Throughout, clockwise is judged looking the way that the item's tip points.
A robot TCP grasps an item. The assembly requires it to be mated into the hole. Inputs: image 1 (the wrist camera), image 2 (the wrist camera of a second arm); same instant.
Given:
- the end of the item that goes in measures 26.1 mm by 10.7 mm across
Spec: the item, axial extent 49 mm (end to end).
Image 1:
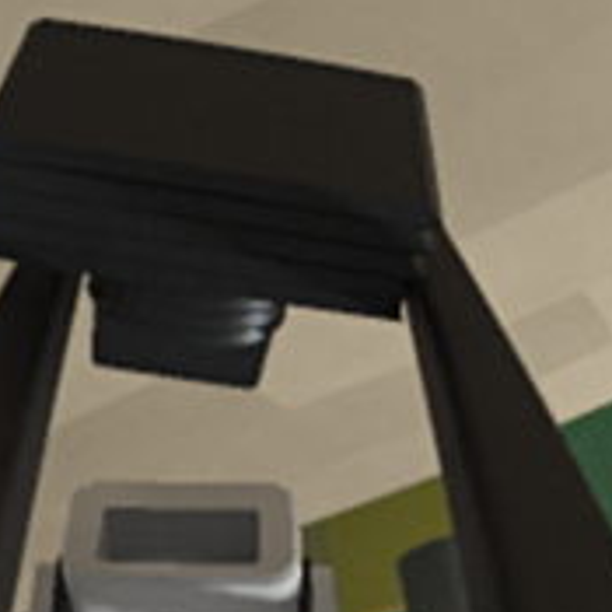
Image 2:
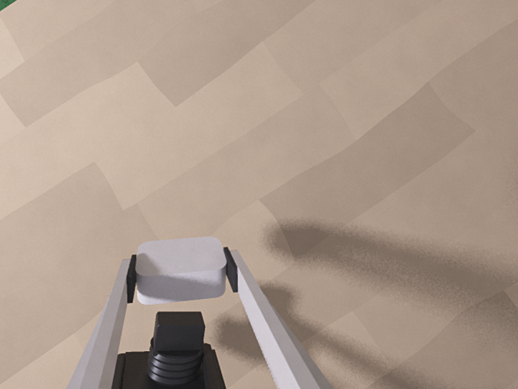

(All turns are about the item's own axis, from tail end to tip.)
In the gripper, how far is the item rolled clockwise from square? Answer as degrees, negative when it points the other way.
4

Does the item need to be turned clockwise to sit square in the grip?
no
